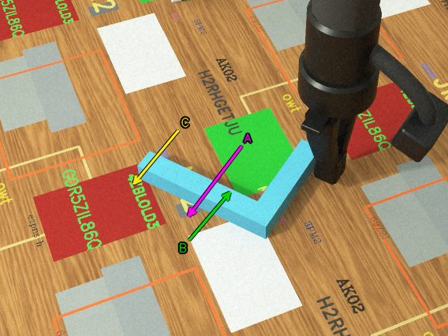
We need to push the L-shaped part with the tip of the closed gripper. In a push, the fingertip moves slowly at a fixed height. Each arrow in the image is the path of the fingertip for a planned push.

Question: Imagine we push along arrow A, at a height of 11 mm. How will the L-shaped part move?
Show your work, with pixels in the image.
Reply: The push goes from (241, 146) to (189, 215).
In the image, it goes mostly down.
The center of mass is at (238, 188).
The push's line passes left of the center of mass.
Pushing down, left of the center of mass, turns it counterclockwise.
Answer: It slides, and turns counterclockwise by about 20° (seen from above).
